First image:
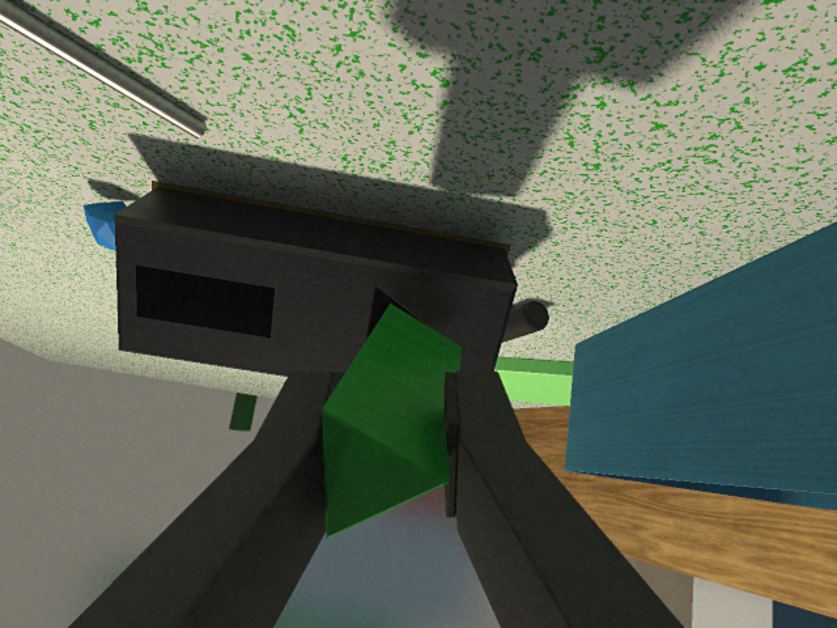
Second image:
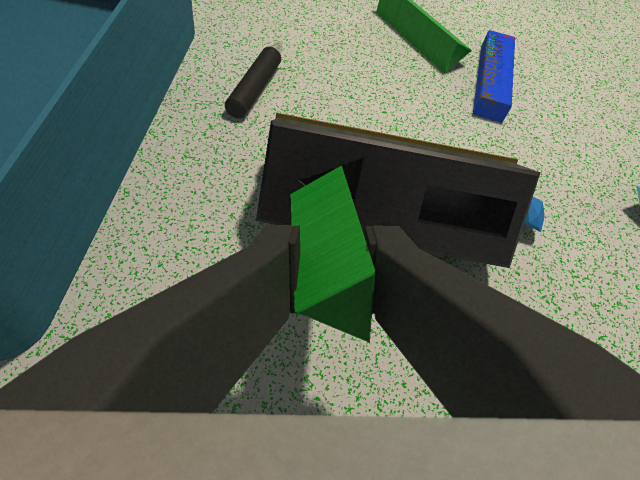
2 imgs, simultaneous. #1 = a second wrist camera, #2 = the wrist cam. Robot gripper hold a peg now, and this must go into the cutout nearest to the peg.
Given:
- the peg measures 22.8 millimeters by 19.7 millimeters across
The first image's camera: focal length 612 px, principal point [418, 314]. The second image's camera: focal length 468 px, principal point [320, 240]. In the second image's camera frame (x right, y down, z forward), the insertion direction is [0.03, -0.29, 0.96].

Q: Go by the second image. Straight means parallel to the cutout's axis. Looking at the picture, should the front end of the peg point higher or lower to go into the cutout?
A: lower
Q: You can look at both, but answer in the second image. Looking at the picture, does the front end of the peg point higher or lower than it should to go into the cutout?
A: higher
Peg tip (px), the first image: [414, 344]
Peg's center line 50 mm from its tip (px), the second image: [336, 258]
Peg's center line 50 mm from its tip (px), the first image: [388, 415]
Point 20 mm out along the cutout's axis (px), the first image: [393, 370]
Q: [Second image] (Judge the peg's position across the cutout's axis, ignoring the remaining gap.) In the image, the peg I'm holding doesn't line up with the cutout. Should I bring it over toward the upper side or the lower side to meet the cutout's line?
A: upper
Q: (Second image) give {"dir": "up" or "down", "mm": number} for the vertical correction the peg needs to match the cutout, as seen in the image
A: {"dir": "up", "mm": 1}
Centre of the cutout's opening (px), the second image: [337, 187]
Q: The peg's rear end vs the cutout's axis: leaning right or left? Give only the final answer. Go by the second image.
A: Right
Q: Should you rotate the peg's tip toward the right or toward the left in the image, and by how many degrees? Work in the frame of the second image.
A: Toward the right, 5.5°
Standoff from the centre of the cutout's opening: 7 mm
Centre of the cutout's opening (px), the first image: [395, 334]
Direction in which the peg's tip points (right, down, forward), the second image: [-0.07, -0.48, 0.87]
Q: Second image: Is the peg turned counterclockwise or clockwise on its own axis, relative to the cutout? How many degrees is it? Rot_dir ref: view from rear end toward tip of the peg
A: Counterclockwise, 10.6°
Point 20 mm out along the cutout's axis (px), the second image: [337, 197]
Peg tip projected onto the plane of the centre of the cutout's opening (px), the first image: [414, 331]
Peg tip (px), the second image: [324, 192]
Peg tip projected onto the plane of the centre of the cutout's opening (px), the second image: [324, 189]
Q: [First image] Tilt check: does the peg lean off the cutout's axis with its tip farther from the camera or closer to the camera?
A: Farther
